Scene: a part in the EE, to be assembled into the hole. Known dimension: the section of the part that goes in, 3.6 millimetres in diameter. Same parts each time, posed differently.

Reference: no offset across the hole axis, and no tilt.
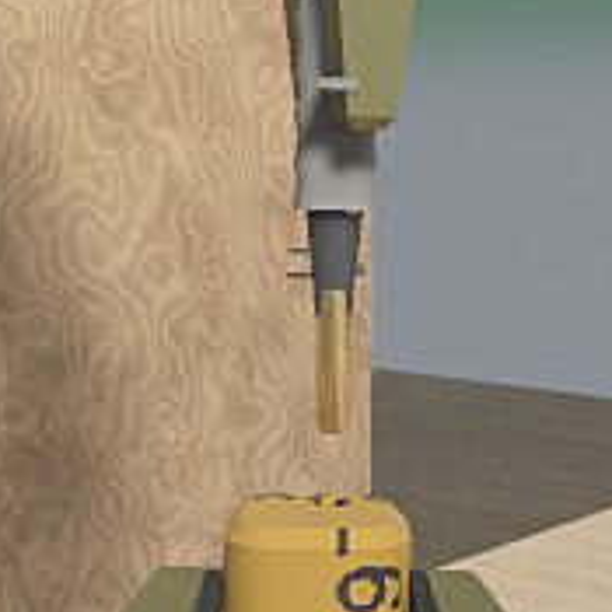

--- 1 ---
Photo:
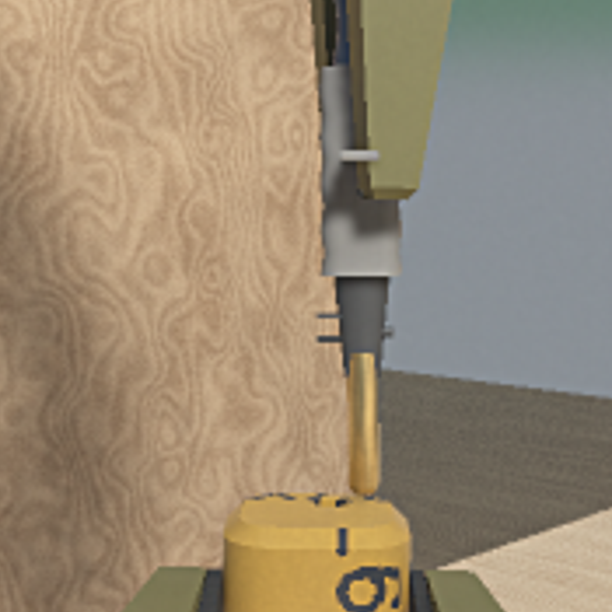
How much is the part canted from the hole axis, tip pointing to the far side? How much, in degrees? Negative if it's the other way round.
-0.8
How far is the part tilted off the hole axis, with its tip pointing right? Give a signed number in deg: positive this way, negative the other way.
1.5
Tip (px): x=363, y=492

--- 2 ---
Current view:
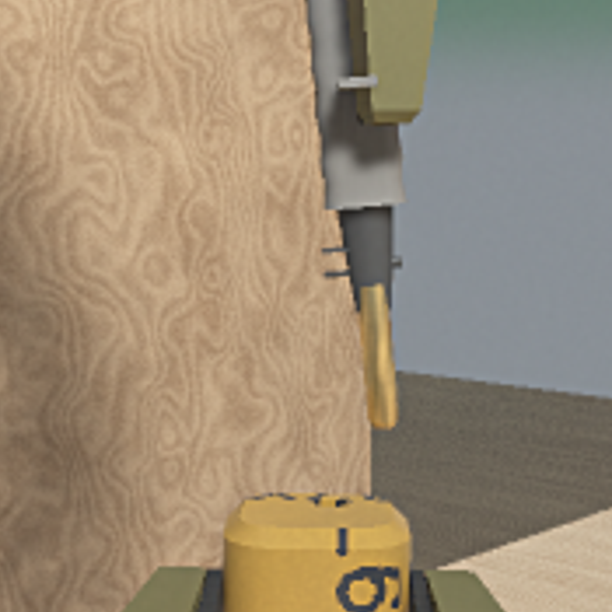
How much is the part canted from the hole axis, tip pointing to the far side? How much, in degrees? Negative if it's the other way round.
2.0
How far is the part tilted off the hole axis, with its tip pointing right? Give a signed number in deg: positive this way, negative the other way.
5.9
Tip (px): x=383, y=426

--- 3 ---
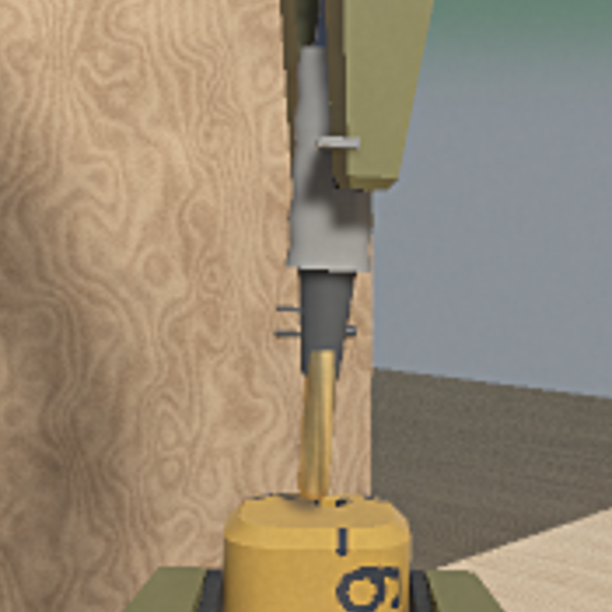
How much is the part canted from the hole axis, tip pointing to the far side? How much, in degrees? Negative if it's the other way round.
-1.1
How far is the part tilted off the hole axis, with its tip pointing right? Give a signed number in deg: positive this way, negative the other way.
-2.8
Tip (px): x=312, y=497

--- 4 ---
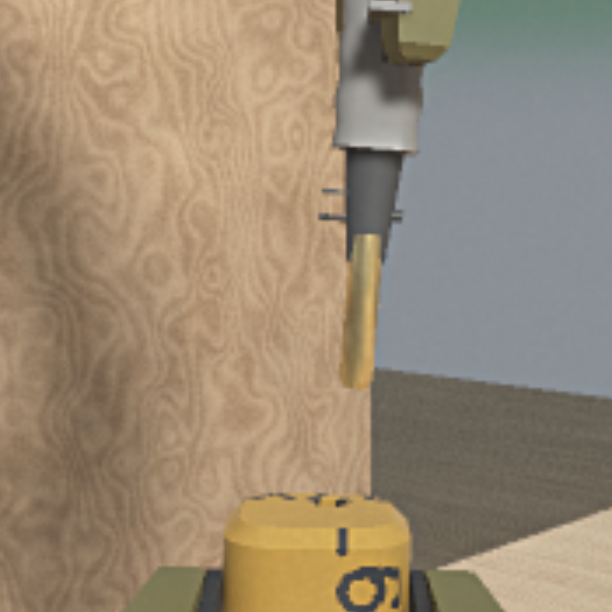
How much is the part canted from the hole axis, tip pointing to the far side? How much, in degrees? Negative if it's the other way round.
-3.2
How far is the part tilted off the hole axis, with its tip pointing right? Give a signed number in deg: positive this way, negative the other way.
-3.7
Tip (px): x=355, y=387

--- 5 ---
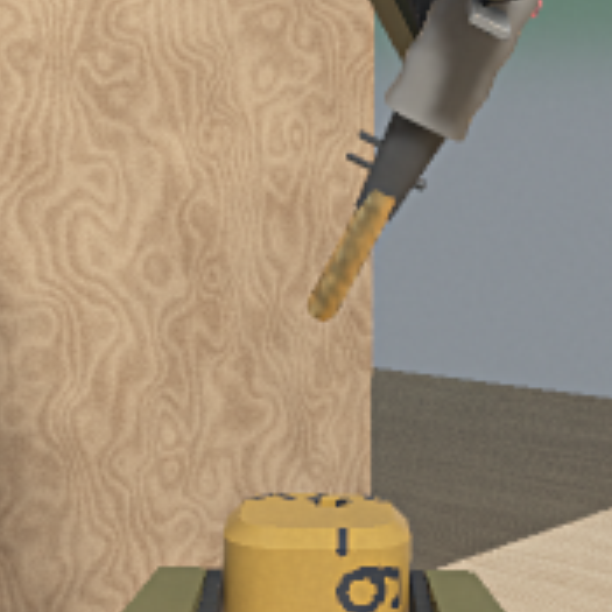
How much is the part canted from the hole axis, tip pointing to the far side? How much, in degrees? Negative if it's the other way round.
19.3
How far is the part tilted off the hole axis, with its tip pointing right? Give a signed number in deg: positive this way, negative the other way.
-25.3
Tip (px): x=317, y=315

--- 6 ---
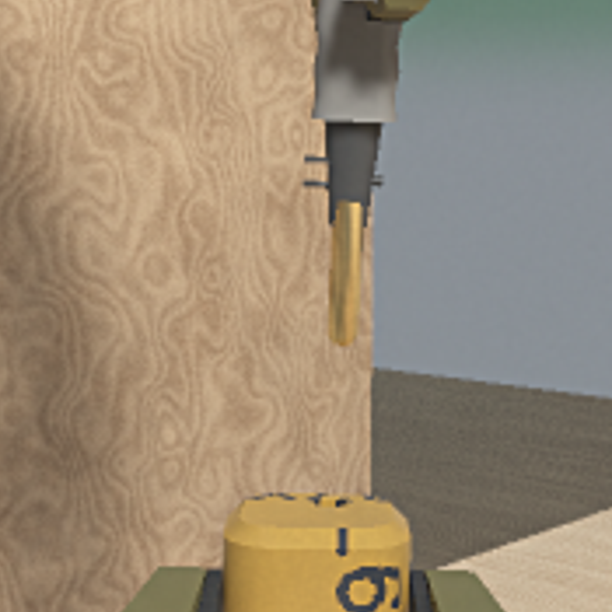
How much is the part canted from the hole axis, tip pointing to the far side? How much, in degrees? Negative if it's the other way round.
7.7
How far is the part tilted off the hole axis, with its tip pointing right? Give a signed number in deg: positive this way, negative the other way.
-2.0
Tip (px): x=341, y=342

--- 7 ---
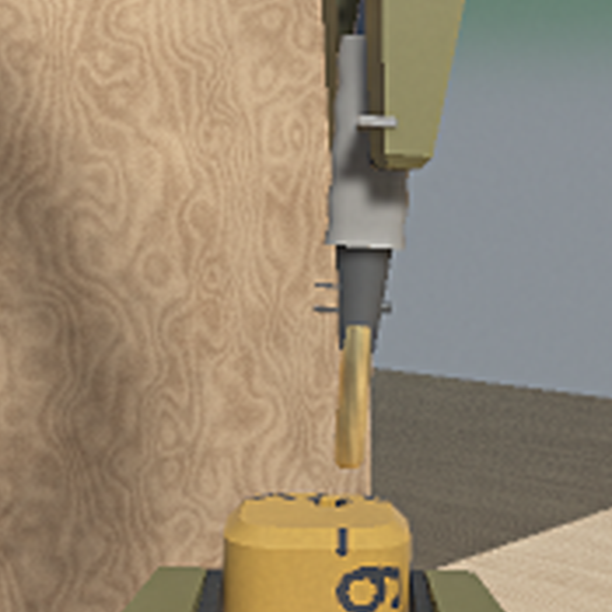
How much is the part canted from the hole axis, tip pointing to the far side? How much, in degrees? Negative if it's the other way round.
-3.3
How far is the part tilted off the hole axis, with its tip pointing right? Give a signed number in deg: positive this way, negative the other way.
-3.3
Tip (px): x=348, y=467
